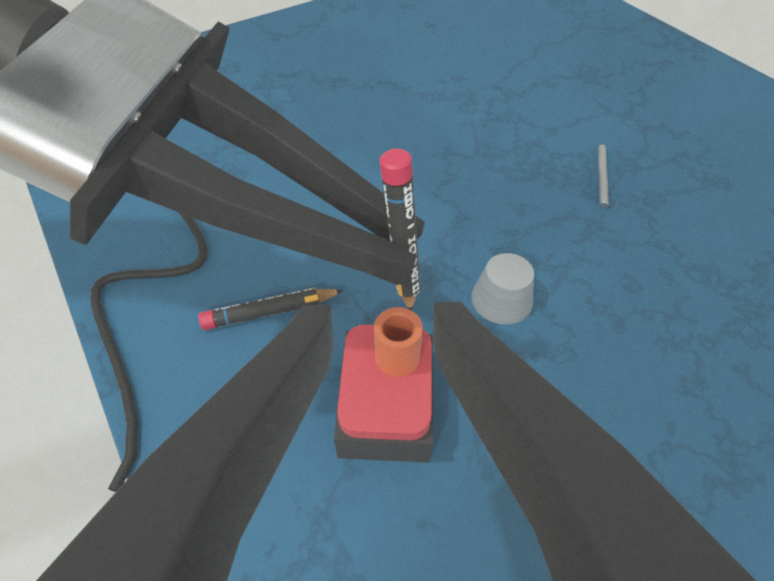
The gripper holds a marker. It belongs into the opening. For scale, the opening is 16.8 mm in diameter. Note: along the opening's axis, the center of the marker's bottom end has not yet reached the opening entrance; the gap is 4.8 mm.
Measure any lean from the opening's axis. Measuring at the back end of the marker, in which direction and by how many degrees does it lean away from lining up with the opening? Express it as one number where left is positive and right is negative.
+5°
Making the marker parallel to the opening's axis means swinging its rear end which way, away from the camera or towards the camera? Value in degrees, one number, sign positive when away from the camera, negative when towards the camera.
-1
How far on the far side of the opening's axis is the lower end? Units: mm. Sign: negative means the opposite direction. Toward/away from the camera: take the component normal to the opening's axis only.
8
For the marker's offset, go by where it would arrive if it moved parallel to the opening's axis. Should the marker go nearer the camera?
Yes
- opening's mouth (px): [398, 327]
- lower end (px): [410, 309]
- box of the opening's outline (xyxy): [382, 314, 413, 340]
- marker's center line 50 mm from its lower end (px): [404, 244]
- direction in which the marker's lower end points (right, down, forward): [0.09, 0.61, 0.78]
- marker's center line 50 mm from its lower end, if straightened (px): [414, 245]
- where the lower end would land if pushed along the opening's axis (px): [410, 314]
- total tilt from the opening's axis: 5°
